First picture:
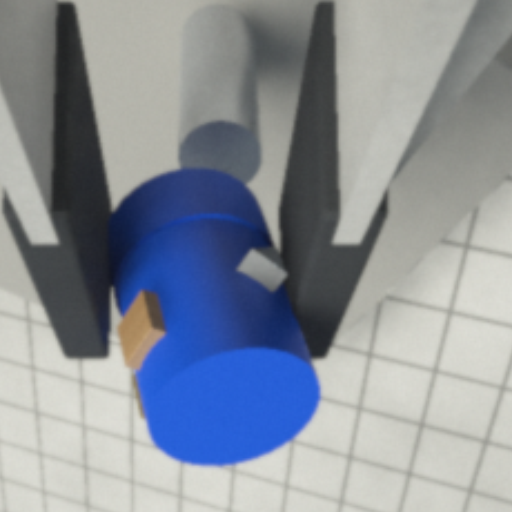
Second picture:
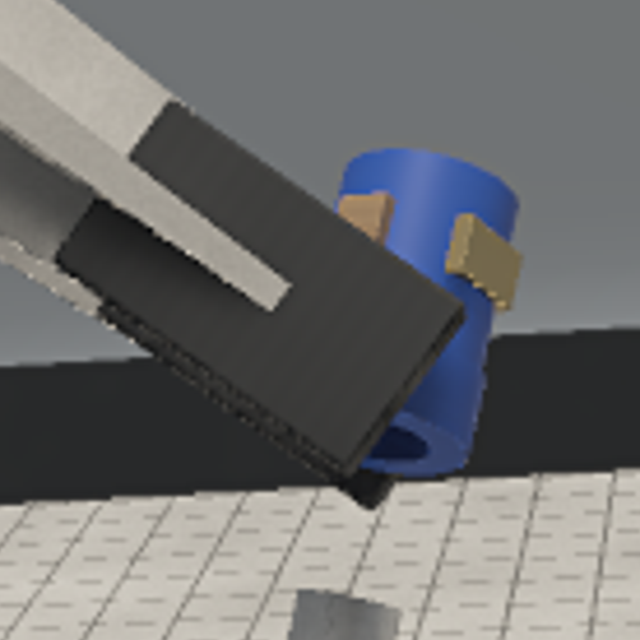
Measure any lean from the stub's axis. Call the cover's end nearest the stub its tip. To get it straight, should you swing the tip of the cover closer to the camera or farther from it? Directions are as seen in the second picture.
farther
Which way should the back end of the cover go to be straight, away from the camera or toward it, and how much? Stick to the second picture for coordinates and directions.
Toward the camera, 11 degrees.
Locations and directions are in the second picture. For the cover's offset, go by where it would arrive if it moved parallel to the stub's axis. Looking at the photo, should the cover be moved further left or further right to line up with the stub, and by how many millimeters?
Further right, 1.1 mm
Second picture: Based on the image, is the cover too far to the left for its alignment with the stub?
Yes
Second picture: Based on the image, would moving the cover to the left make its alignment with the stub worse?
Yes
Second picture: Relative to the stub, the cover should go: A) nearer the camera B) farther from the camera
B
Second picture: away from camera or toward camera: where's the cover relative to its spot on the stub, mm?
toward camera, 4.7 mm
